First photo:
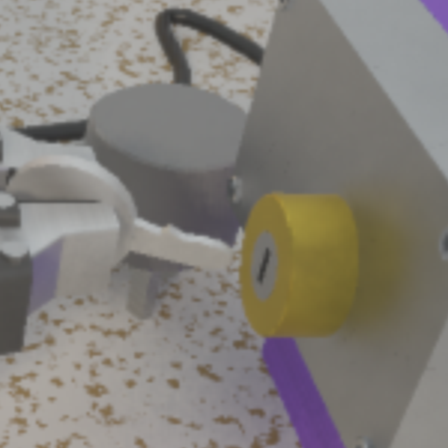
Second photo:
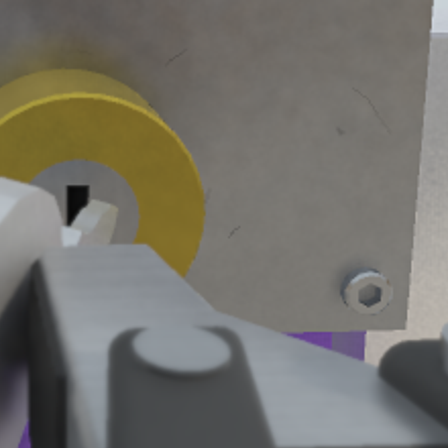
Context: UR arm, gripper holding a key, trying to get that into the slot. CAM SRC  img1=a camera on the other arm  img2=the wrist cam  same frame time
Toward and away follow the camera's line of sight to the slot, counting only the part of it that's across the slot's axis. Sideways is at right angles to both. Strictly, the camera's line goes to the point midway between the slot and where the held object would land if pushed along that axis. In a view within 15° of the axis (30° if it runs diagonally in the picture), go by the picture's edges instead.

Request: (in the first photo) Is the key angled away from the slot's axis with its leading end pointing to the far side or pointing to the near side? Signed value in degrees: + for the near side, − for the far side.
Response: 22
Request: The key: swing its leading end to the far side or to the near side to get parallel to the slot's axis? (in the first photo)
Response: Far side
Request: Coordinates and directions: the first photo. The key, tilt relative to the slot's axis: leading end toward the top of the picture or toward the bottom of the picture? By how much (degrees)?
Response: Down, 14°
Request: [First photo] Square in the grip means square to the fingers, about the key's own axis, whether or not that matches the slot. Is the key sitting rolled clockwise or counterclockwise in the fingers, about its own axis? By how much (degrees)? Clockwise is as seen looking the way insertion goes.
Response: Clockwise, 8°
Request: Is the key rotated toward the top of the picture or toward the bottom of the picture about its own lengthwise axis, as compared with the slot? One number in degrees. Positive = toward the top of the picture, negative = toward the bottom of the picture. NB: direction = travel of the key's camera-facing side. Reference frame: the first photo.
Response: -9
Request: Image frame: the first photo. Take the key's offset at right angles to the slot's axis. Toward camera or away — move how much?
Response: 3.3 mm away from the camera.
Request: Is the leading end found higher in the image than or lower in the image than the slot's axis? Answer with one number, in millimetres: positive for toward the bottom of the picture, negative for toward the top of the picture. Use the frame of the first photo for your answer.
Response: -1.5
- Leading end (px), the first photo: (232, 258)
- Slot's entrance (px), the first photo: (264, 266)
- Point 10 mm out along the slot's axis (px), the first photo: (213, 266)
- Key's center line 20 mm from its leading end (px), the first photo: (128, 232)
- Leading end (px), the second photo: (106, 215)
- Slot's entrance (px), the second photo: (77, 218)
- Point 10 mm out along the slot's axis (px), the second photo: (91, 256)
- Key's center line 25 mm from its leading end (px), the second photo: (11, 330)
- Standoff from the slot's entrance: 7.6 mm
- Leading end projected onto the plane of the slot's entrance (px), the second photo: (94, 189)
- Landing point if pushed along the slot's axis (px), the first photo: (271, 258)
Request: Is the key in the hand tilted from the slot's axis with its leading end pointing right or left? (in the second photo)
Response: Right
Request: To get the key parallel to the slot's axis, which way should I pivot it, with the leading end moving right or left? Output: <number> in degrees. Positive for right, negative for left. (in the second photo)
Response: -24
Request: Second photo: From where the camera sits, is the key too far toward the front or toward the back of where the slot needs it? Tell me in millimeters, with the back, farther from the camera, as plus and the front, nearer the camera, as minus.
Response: -2.2 mm
